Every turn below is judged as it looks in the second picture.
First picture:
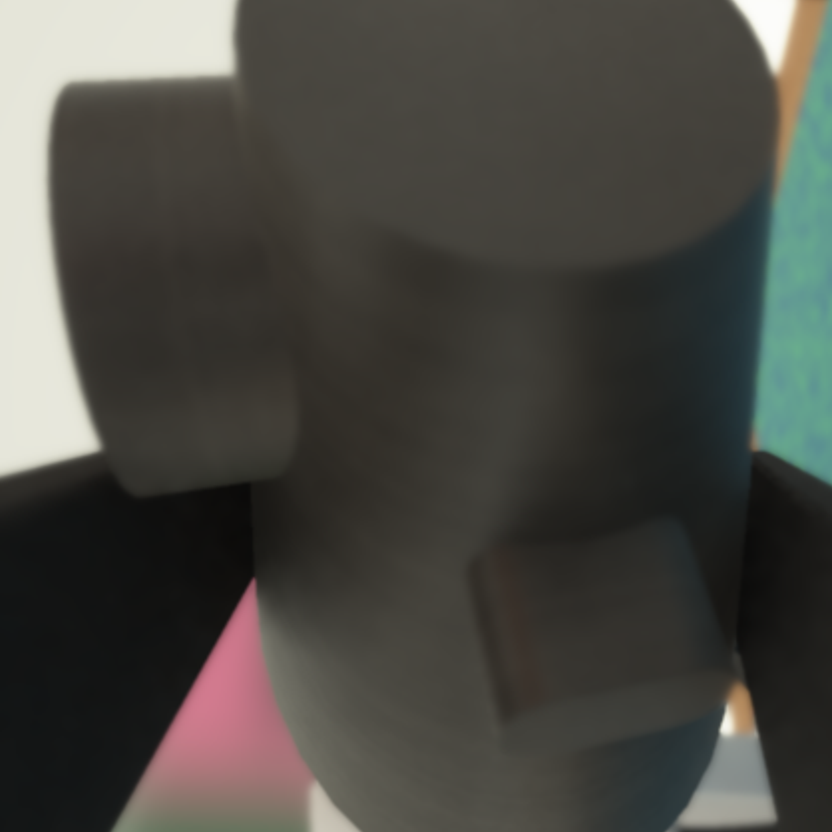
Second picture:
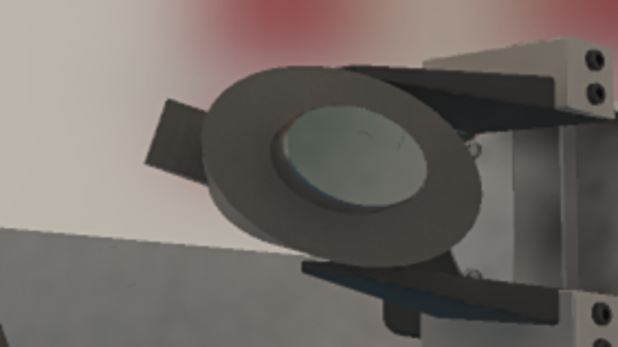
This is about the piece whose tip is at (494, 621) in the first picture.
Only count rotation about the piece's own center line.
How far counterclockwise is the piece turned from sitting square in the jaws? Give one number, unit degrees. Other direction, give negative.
-16
